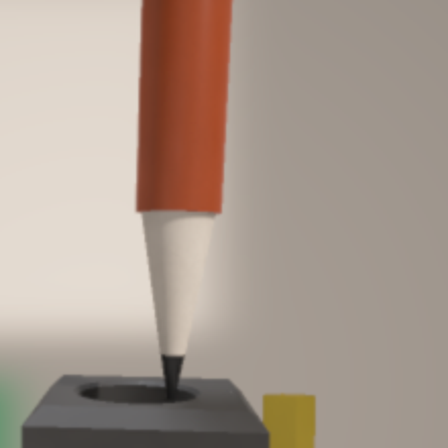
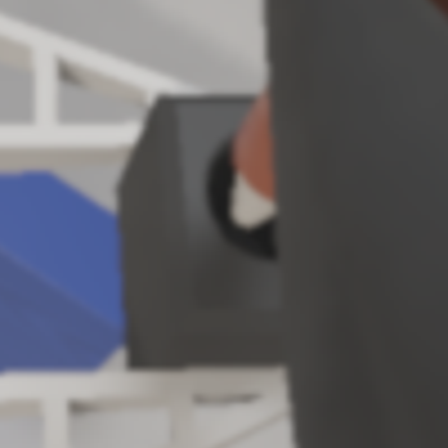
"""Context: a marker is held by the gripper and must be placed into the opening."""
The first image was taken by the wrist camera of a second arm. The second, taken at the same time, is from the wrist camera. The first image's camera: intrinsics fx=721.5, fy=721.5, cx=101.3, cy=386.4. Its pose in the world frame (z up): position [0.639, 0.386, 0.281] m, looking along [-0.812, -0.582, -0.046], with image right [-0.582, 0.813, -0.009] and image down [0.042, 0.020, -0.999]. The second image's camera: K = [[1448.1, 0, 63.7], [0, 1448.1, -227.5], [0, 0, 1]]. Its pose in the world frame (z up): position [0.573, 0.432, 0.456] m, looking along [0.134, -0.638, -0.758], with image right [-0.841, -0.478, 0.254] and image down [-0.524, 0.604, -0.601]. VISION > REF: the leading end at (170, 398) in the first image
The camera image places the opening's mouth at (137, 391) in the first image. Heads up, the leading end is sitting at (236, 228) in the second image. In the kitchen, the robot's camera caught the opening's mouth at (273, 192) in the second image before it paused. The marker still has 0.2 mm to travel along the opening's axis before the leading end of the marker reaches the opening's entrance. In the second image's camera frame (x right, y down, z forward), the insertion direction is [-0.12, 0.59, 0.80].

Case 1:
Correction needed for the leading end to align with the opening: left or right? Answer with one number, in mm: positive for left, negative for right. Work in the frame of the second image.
-6
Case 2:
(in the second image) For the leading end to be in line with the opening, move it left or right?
Right
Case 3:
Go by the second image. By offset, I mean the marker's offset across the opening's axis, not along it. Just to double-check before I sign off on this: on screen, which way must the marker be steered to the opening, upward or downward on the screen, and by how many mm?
Upward, 5 mm
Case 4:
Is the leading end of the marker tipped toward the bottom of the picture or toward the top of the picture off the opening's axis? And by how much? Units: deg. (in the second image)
0°
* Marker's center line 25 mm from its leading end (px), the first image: (177, 225)
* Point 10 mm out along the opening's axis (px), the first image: (138, 327)
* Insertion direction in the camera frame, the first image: [-0.02, 0.98, 0.18]
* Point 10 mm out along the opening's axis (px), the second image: (291, 166)
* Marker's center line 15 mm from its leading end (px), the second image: (261, 190)
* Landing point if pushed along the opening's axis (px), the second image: (236, 228)
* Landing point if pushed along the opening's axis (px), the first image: (170, 399)
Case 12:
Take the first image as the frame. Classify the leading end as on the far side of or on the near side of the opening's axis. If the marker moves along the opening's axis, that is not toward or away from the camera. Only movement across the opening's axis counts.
Near side
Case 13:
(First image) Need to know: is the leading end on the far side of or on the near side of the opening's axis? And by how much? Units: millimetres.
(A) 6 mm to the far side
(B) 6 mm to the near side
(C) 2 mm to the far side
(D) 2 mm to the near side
B
